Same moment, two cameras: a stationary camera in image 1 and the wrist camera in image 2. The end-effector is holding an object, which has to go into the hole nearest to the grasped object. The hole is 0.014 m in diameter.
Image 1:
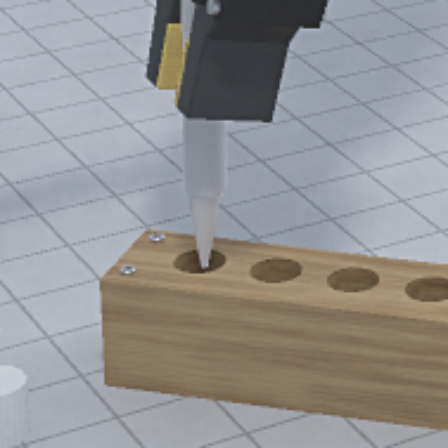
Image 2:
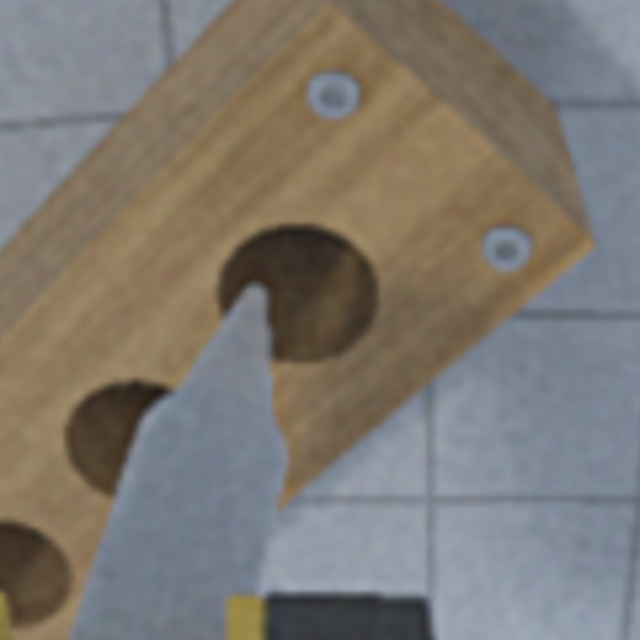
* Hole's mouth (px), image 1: (199, 261)
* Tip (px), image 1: (204, 266)
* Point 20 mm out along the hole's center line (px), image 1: (197, 193)
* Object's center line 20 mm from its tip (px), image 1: (204, 201)
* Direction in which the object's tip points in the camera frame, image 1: [-0.07, 0.93, 0.36]
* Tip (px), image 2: (255, 295)
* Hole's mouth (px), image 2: (298, 295)
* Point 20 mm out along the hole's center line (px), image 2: (291, 420)
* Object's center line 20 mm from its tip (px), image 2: (220, 420)
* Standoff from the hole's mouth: 0.2 mm
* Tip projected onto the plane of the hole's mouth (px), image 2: (255, 294)
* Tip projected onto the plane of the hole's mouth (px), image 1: (204, 266)
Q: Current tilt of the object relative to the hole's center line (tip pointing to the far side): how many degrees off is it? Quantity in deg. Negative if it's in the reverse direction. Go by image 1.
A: 4.6
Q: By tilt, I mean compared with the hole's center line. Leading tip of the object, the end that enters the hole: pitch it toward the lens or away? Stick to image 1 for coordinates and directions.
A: Toward the lens
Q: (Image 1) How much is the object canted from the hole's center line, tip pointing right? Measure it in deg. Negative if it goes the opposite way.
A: -1.7
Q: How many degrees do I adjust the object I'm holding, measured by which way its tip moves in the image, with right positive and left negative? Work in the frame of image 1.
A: 1.7°
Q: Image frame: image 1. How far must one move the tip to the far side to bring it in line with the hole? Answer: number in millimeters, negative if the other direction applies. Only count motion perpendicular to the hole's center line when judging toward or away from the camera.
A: 3.5
